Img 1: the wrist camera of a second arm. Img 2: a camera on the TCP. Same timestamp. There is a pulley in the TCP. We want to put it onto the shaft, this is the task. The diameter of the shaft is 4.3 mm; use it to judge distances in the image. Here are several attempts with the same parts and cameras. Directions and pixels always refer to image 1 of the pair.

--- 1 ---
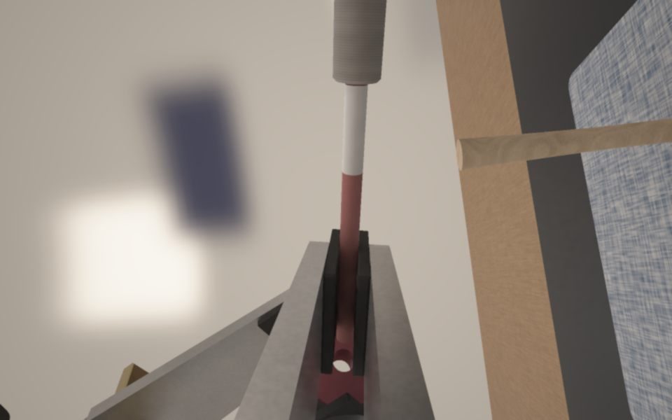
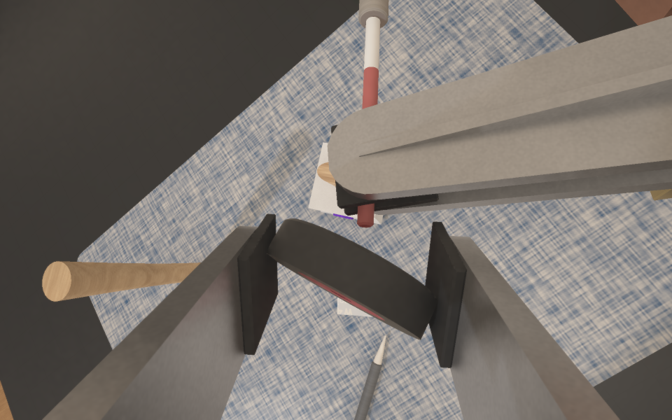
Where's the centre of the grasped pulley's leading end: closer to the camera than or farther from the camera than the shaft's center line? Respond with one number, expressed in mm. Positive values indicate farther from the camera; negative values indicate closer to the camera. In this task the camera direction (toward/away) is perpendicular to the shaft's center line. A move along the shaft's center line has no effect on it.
1

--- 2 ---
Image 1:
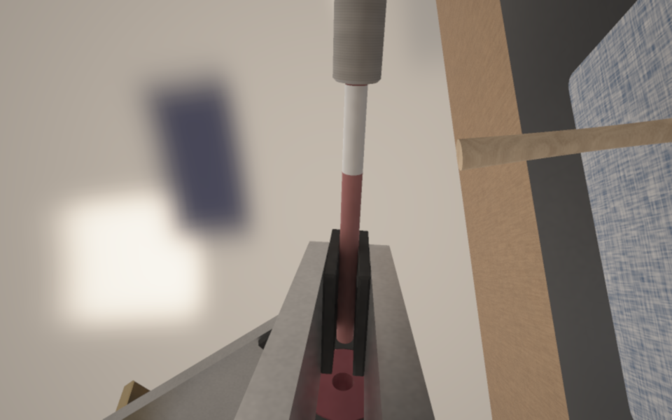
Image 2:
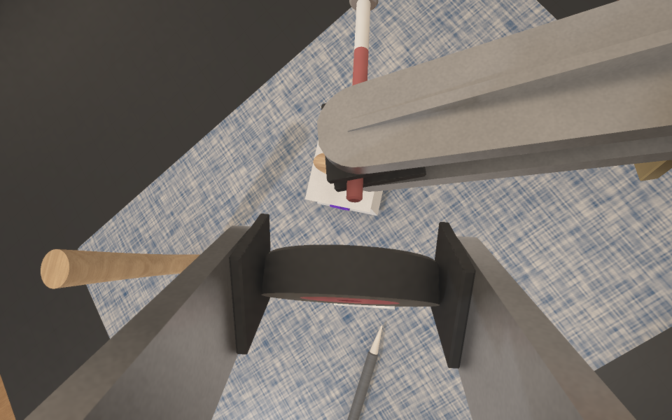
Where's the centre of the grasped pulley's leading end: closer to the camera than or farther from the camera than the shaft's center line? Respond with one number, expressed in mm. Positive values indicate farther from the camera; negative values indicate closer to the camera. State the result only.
0
